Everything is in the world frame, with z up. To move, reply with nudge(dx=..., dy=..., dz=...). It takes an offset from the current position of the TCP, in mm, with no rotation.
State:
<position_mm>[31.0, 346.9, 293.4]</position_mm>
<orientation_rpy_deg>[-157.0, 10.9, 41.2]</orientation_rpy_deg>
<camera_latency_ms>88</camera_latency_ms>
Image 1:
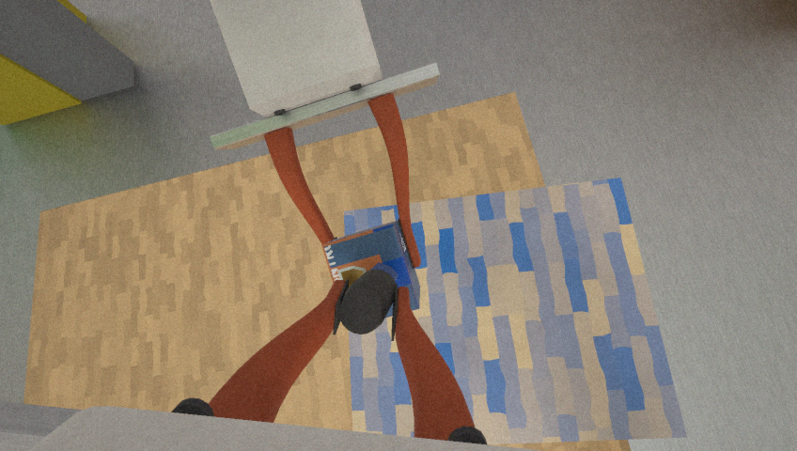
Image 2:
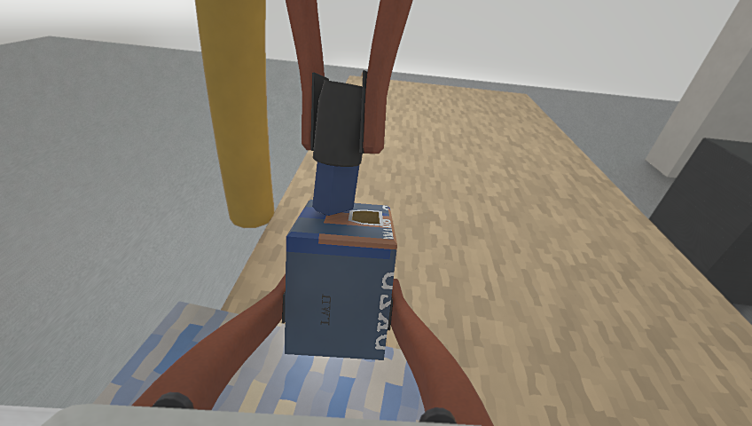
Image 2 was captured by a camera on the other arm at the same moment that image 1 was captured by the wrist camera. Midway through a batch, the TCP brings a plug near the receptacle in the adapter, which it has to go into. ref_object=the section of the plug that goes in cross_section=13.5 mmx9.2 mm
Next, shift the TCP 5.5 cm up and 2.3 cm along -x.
nudge(dx=-23.0, dy=0.0, dz=55.0)
